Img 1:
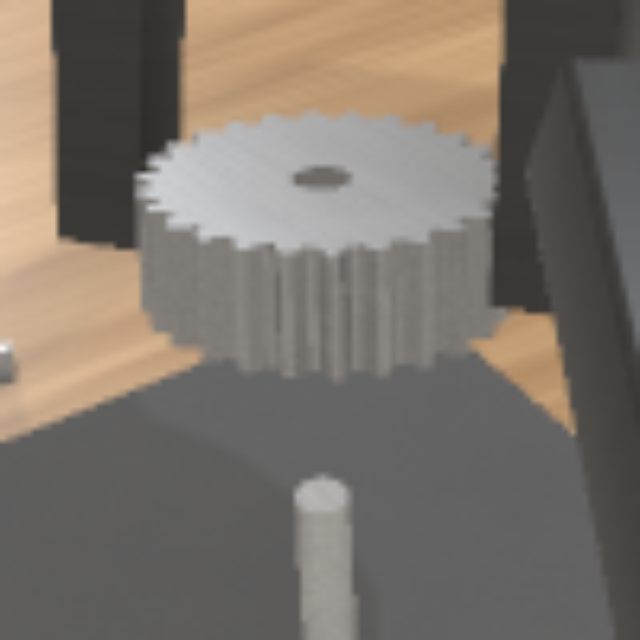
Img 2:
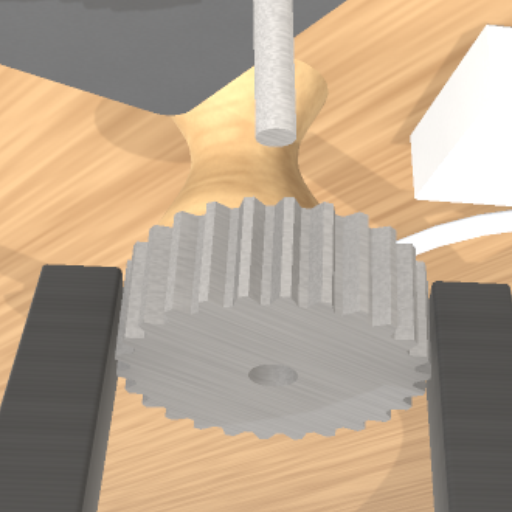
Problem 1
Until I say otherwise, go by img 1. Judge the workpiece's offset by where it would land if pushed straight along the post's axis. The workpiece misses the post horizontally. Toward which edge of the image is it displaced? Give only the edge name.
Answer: right
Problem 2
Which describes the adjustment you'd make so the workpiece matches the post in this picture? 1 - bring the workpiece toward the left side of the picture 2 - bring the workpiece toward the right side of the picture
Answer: 1
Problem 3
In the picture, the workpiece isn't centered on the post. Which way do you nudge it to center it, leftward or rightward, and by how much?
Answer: Leftward, 1.3 mm
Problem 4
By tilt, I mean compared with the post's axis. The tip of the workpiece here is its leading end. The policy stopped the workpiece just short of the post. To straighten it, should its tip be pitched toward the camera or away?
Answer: Its tip should be pitched away from the camera.
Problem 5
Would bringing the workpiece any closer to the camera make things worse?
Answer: No
